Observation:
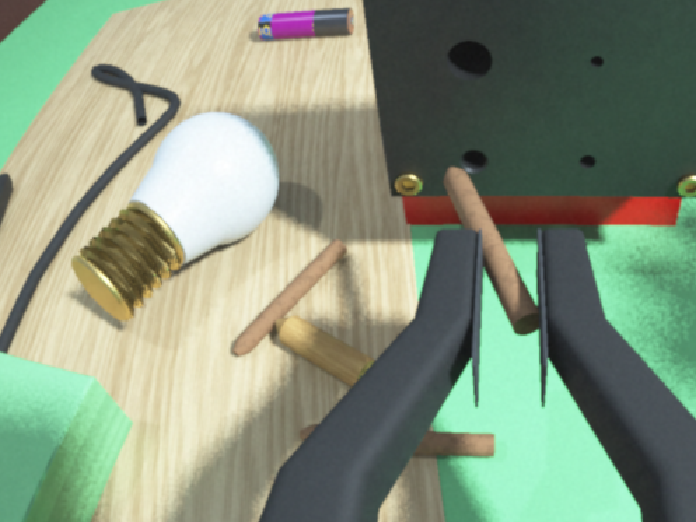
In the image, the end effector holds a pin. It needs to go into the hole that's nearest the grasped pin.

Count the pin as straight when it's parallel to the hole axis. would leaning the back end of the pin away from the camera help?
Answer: yes
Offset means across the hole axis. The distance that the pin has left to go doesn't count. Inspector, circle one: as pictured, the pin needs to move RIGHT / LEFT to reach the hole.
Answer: Right
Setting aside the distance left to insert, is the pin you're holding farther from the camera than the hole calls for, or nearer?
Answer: Nearer
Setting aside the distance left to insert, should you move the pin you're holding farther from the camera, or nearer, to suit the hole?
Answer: Farther
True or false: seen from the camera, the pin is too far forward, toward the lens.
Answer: True
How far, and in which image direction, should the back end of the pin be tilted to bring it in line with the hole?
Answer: 19.7° to the left
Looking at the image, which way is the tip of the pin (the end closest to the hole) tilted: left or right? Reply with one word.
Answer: left
